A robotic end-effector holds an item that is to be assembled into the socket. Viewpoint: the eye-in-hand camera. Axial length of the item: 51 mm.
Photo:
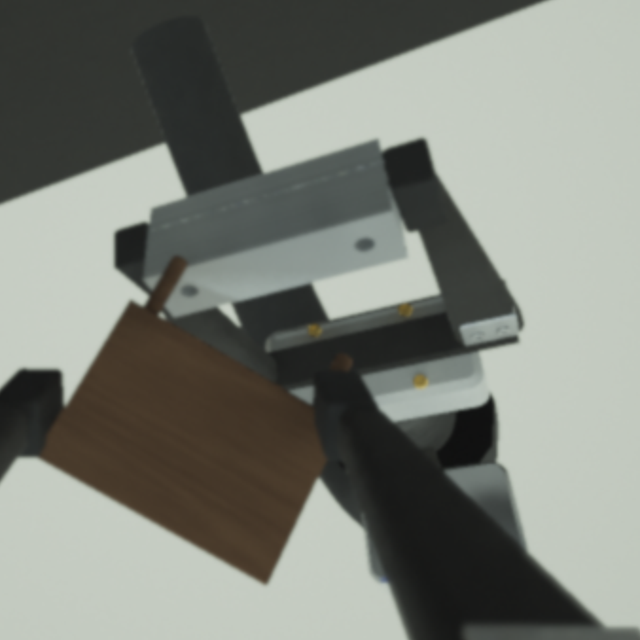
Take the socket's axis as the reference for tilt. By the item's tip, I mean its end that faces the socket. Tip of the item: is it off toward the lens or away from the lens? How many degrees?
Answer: Toward the lens, 17°
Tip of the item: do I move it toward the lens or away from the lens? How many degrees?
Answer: Away from the lens, 17°
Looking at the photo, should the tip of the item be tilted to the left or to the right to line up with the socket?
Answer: To the left.
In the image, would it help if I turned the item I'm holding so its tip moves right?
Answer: No
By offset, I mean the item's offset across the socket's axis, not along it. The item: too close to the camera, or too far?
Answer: Too far
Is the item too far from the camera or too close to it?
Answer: Too far from the camera, by 1.8 mm.
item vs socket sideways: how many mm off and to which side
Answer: 2.3 mm, left
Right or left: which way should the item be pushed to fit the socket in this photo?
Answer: It should be pushed to the right.
